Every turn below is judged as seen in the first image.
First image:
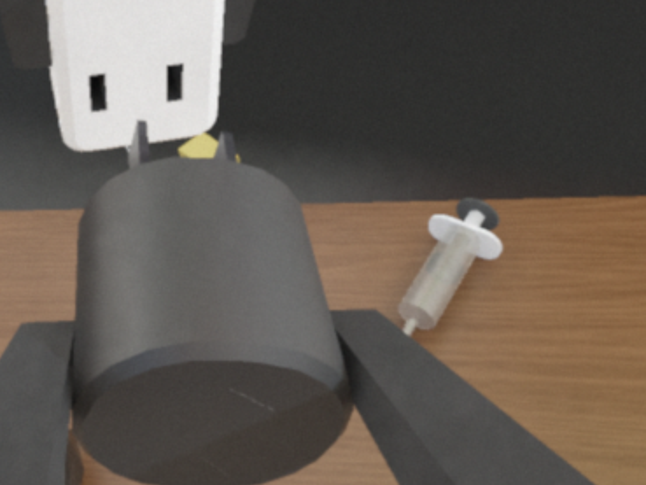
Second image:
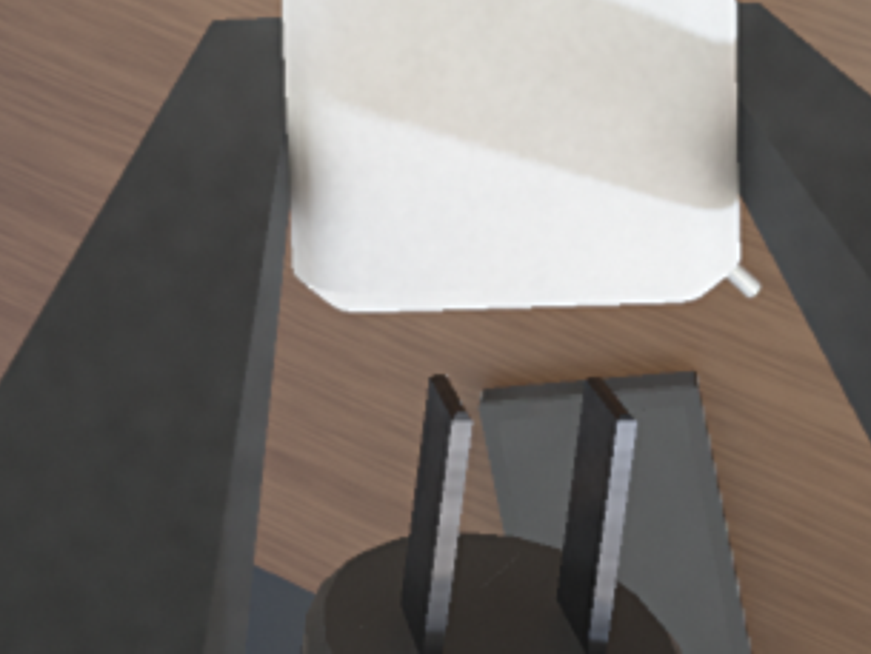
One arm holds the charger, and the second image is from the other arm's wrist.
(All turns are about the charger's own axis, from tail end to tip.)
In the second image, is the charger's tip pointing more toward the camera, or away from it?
toward

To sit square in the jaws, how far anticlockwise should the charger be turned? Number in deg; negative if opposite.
12.7

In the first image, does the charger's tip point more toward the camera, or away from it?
away
